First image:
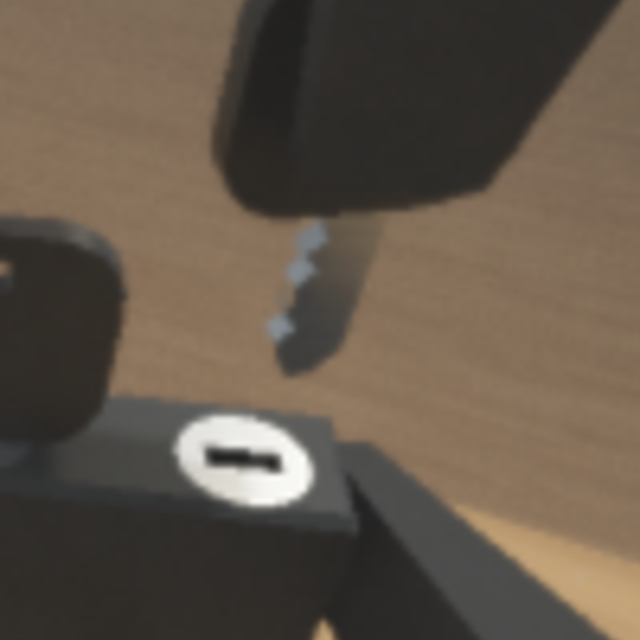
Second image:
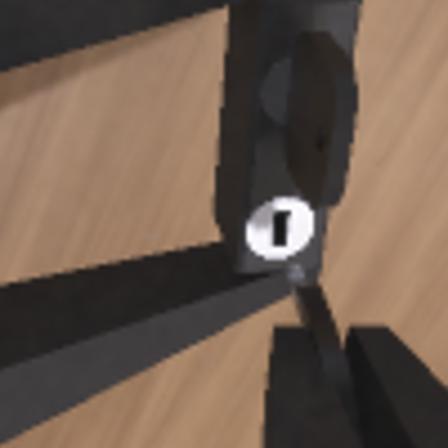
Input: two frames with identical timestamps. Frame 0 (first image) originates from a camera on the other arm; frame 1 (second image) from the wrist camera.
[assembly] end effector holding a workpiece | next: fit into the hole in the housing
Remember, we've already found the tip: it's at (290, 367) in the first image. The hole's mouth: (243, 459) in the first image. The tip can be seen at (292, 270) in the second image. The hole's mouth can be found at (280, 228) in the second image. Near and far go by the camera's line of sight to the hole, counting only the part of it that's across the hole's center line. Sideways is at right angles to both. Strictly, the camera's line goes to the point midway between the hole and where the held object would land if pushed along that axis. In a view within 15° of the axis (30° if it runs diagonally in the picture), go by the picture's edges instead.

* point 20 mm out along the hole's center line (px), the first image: (293, 303)
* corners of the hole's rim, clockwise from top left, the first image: (202, 444), (281, 453), (285, 474), (204, 465)
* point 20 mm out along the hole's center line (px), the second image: (308, 284)
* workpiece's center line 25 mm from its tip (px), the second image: (320, 349)
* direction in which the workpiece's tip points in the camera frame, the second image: [0.00, -0.55, 0.84]
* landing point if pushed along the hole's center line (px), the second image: (275, 234)
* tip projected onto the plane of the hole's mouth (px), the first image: (257, 466)
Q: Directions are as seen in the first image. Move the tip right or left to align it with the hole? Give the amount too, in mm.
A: left, 1.5 mm
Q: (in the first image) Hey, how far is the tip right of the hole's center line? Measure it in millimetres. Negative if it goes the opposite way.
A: 1.5
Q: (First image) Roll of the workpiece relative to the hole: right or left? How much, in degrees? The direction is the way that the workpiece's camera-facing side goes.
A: Can't tell exactly from this view: somewhere between 8° right and 38° right. A closer look or another angle would help.
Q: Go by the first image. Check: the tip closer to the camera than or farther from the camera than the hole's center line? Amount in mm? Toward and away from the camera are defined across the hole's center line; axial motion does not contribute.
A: closer, 0.3 mm
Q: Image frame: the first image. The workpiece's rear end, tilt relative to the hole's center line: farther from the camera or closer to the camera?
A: closer
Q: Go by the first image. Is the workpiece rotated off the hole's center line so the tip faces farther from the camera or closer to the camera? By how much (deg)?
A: farther, 5°
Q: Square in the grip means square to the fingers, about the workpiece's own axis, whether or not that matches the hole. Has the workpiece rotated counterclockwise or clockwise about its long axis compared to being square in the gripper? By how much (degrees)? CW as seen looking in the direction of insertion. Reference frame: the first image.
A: Can't tell exactly from this view: probably between 11° counterclockwise and 41° counterclockwise. A closer look or another angle would help.
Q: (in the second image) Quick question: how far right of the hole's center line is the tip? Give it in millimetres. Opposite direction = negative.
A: -1.3
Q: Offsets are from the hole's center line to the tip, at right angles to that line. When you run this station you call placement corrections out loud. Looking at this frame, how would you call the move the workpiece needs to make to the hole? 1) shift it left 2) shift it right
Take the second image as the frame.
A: 2
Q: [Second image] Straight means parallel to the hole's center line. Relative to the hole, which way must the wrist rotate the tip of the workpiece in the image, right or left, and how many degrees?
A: Left, 3 degrees
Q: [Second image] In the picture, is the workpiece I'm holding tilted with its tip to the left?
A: No
